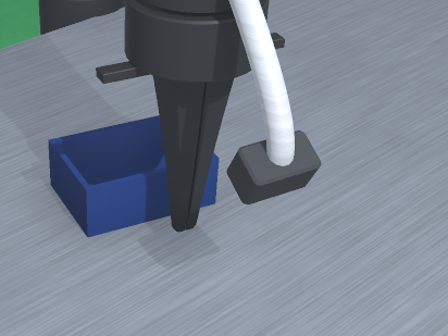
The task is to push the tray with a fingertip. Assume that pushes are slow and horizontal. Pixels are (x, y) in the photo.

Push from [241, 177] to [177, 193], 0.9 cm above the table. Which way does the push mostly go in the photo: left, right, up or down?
left

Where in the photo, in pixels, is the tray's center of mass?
[132, 177]

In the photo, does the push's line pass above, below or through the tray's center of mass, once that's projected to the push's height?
Below it

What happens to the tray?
It slides, and turns clockwise by about 15° (seen from above).
